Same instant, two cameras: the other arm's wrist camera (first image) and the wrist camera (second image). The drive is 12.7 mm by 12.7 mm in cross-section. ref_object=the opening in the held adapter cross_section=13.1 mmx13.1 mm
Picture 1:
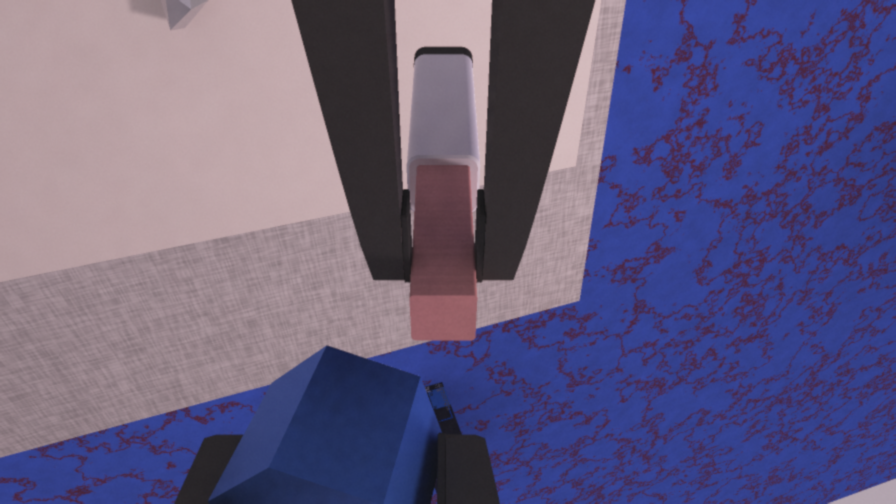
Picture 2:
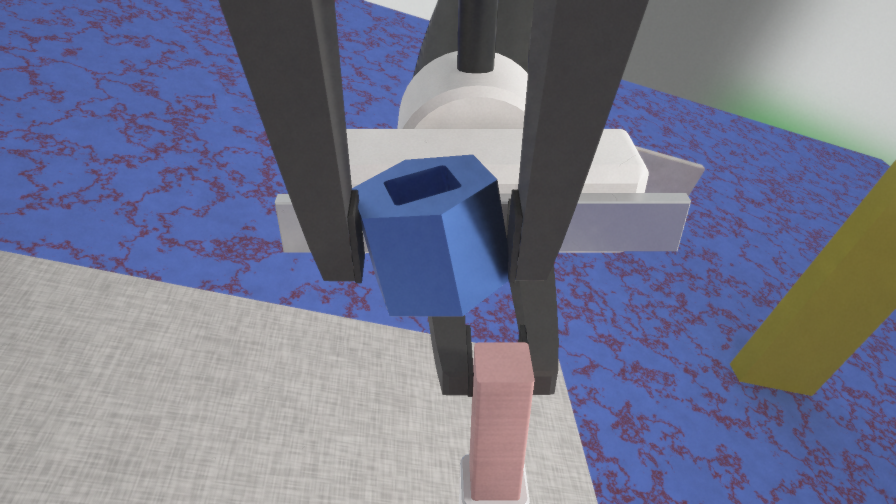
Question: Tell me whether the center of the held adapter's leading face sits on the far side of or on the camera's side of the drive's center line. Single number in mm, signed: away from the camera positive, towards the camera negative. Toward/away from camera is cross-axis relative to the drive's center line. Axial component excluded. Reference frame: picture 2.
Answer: 1
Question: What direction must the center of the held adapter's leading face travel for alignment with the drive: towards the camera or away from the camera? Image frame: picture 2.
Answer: Towards
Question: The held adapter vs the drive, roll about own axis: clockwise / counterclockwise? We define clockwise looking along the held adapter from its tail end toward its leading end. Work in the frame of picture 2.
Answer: Counterclockwise
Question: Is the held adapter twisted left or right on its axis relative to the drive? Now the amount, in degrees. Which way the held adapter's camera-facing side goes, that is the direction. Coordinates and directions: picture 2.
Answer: 15° right
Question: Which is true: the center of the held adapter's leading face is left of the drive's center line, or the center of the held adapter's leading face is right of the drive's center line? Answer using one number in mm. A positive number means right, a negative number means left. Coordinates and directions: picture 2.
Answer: -14
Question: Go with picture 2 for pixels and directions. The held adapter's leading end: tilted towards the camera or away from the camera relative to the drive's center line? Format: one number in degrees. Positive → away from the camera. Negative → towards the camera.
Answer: -4
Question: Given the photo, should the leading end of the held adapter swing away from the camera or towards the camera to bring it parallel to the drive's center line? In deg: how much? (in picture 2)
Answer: 4° away
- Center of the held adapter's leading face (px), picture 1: (358, 410)
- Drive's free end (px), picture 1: (443, 318)
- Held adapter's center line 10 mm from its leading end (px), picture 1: (339, 461)
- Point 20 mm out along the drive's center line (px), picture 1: (443, 406)
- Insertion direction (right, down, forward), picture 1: [0.00, -0.66, 0.75]
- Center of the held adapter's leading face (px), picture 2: (442, 279)
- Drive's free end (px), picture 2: (503, 361)
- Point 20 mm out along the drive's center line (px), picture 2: (509, 292)
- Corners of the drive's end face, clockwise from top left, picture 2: (474, 342), (528, 342), (535, 382), (477, 382)
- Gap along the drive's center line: 22 mm
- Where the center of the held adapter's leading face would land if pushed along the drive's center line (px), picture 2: (442, 356)
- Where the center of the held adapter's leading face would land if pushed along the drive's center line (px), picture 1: (370, 311)
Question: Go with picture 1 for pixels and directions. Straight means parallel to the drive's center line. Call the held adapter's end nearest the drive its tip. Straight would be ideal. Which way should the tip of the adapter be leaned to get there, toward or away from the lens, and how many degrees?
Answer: Toward the lens, 4°
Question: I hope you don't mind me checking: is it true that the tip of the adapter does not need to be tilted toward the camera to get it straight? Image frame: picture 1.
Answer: No
